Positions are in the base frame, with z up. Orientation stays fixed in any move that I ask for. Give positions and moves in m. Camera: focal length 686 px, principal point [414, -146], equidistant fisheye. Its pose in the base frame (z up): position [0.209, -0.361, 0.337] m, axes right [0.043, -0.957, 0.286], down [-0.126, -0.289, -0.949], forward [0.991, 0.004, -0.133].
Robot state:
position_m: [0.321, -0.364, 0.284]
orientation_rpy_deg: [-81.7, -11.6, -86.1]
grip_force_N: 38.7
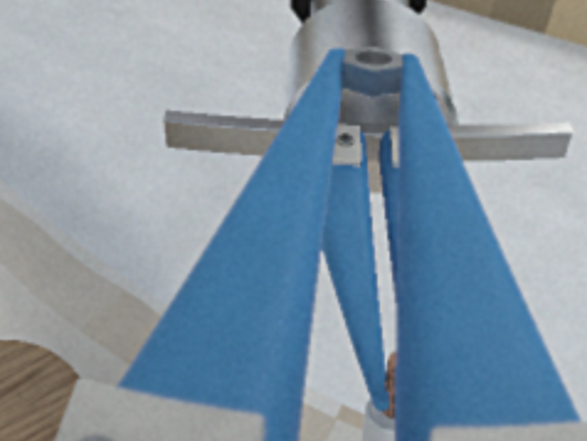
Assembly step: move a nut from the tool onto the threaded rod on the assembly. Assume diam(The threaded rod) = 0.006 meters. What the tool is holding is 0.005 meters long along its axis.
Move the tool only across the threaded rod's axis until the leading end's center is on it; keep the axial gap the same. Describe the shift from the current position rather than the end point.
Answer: [-0.004, -0.011, 0.002]

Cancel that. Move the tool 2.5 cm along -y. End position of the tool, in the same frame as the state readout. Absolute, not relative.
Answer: [0.321, -0.389, 0.284]
